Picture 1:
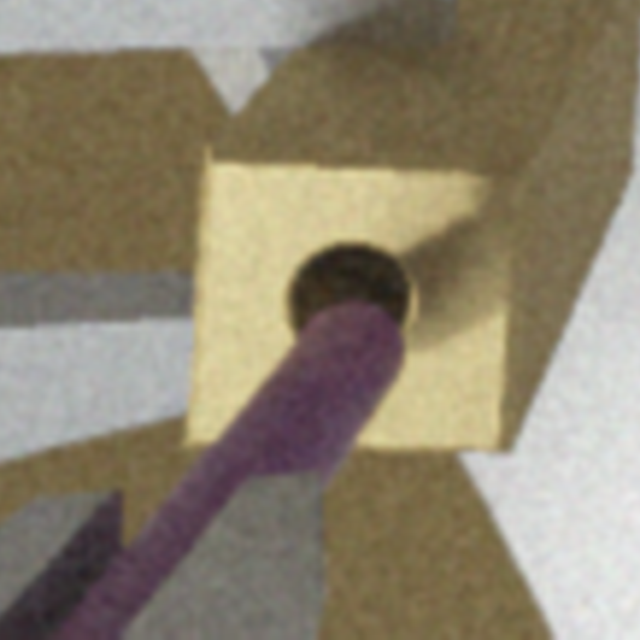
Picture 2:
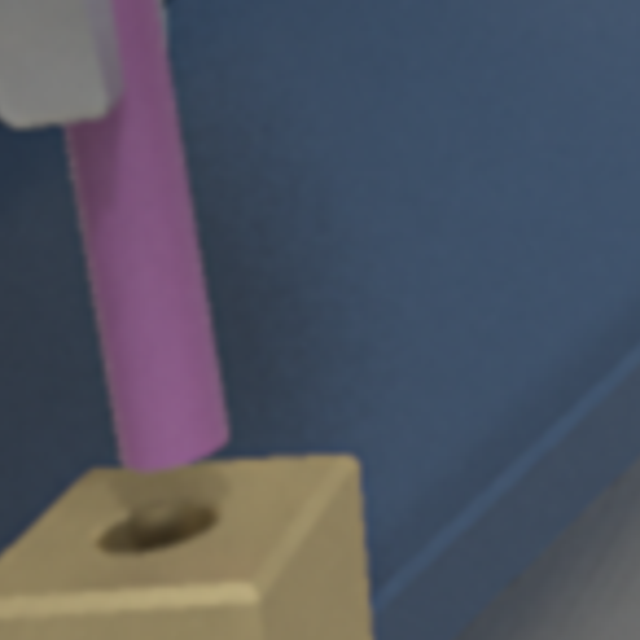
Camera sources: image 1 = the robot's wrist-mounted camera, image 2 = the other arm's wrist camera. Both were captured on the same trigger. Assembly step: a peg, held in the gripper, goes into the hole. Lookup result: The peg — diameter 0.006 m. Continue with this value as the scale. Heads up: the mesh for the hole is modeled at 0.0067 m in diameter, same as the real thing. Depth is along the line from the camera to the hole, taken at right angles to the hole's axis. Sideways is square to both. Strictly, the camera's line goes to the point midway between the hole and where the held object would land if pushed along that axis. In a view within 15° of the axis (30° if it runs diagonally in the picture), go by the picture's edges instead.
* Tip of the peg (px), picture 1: [351, 355]
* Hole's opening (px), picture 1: [350, 302]
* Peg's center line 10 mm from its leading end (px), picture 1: [287, 441]
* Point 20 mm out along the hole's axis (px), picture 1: [226, 497]
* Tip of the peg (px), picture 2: [175, 447]
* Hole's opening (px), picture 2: [157, 525]
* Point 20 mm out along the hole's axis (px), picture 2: [128, 204]
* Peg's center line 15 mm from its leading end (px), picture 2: [136, 212]
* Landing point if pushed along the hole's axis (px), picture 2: [181, 513]
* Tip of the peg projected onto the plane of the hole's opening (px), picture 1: [373, 318]
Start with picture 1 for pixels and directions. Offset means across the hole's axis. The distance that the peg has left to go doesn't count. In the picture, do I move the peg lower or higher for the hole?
Move it higher in the picture.
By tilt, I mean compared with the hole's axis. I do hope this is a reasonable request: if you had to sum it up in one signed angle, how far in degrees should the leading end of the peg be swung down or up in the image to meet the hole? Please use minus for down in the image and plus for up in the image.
+3°
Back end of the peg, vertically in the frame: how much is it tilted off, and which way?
3°, up
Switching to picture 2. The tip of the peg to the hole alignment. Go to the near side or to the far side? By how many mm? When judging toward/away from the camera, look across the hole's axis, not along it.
Near side, 0.9 mm
